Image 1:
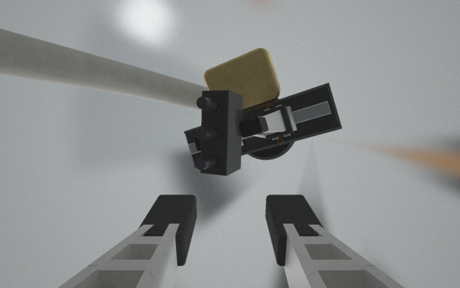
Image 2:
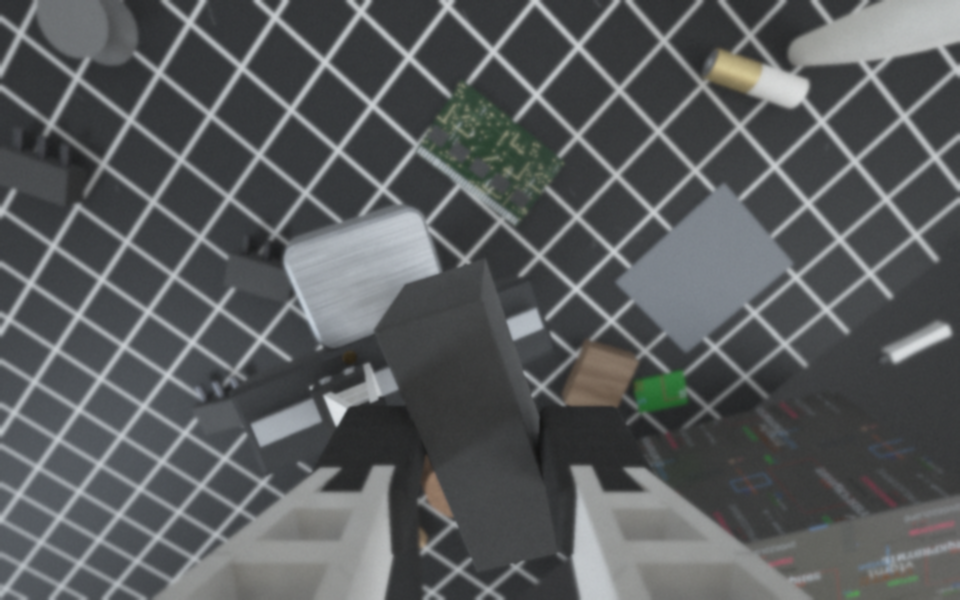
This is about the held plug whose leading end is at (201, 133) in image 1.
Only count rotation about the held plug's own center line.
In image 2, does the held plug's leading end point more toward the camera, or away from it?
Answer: away

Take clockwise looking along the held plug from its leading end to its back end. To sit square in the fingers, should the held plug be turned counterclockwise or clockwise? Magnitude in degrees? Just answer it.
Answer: counterclockwise, 19 degrees

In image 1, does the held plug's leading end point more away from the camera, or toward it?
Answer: toward

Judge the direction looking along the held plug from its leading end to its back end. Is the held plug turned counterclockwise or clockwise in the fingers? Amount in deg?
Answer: clockwise, 19 degrees

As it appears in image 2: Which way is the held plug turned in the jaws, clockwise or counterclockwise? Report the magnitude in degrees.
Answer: counterclockwise, 19 degrees

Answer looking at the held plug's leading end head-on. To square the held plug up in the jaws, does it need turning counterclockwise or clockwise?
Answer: counterclockwise
